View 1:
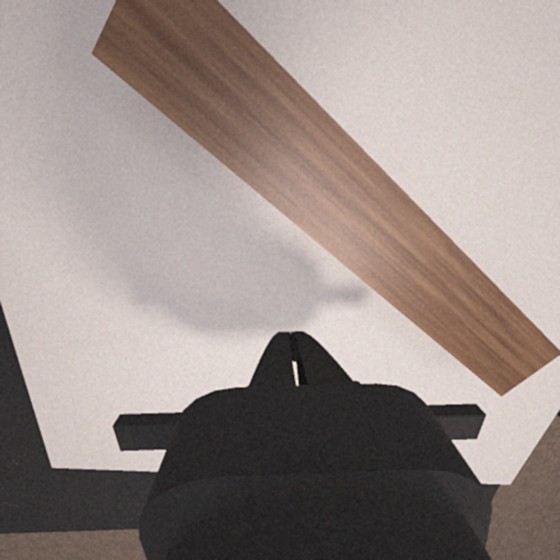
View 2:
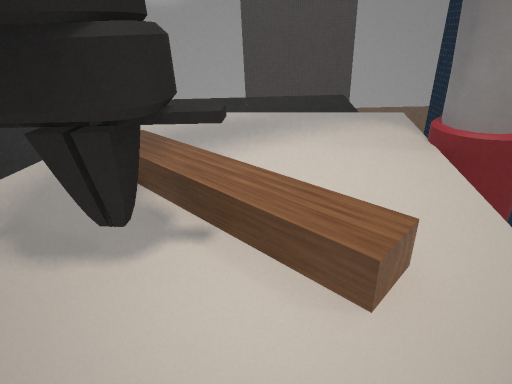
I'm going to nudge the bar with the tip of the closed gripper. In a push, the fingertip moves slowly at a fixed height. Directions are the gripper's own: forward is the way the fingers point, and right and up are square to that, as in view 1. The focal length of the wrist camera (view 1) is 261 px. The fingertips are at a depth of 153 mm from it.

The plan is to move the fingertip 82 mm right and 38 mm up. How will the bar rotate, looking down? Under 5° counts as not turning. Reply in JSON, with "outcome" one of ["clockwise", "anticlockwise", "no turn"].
{"outcome": "anticlockwise"}

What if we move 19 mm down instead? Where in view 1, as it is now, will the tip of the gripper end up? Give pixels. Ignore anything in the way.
[290, 363]
